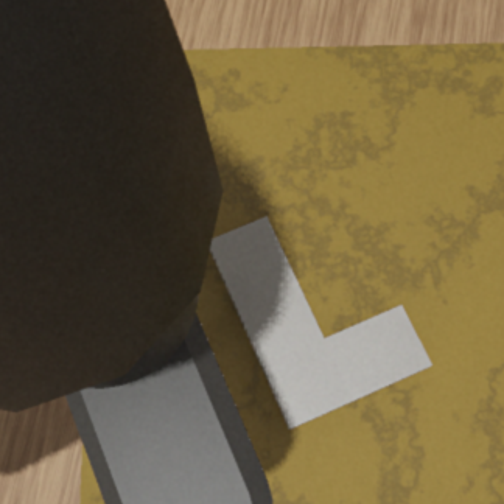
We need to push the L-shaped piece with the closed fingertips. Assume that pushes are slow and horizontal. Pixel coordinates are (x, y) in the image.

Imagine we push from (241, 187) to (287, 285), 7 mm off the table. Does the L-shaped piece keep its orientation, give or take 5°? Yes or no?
Yes
